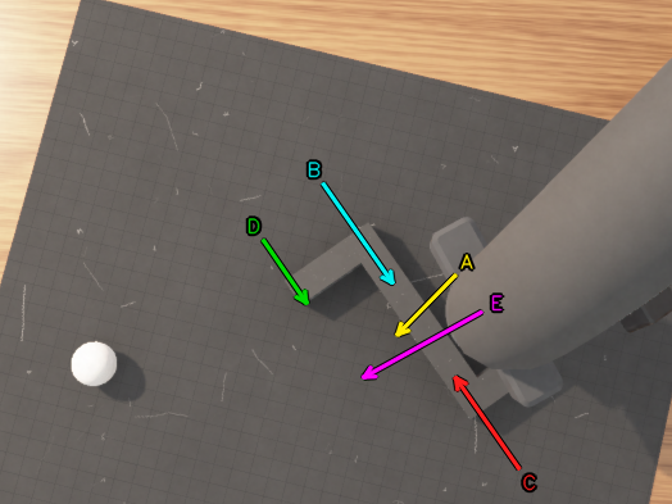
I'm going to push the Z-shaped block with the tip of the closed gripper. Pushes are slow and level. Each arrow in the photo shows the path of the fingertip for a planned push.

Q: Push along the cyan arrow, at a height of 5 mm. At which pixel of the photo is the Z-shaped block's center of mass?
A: (418, 319)

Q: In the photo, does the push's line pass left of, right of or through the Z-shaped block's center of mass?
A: Through it

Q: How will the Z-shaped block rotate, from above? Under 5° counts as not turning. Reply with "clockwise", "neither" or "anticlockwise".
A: neither
